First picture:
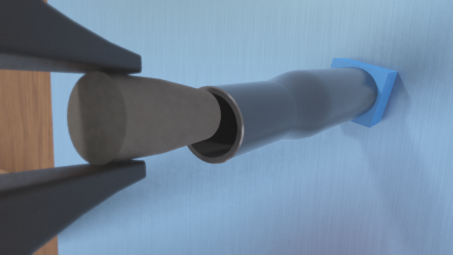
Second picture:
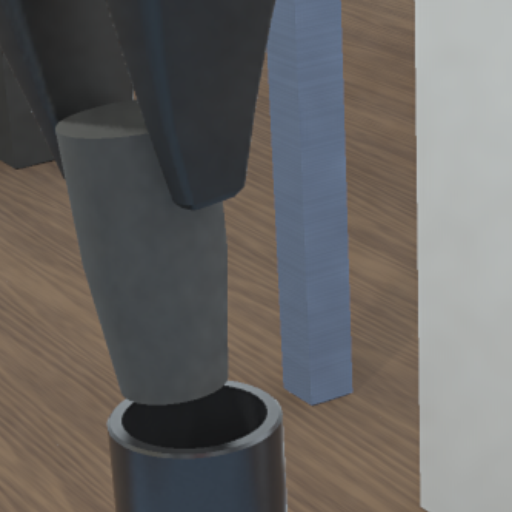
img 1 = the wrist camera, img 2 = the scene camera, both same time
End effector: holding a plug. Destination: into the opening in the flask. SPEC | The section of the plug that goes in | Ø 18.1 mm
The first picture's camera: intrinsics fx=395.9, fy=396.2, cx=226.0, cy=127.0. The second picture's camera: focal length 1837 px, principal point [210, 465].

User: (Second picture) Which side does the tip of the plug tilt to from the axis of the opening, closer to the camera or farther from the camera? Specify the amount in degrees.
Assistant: 4° closer

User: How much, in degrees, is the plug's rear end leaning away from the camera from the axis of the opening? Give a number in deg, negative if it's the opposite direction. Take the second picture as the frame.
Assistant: 4

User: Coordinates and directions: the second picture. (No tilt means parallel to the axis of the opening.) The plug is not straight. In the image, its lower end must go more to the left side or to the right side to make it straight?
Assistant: left

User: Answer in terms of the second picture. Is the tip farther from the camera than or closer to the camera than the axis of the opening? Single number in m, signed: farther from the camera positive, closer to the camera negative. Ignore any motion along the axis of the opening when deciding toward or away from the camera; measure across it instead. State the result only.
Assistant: 0.0026

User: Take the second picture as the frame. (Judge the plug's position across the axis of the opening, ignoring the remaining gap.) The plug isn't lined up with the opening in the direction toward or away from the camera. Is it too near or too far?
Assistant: Too far
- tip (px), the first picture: [200, 114]
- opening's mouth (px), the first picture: [209, 125]
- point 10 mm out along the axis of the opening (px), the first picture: [186, 130]
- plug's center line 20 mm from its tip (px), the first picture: [147, 116]
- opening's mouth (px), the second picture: [194, 415]
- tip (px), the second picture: [174, 383]
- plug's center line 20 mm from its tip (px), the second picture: [151, 232]
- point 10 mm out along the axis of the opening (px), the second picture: [189, 342]
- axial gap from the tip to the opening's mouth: 0.0034 m
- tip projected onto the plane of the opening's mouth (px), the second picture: [176, 407]
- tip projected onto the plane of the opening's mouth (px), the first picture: [207, 113]

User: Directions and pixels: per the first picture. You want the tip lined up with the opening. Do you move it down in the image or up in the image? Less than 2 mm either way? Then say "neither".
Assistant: down
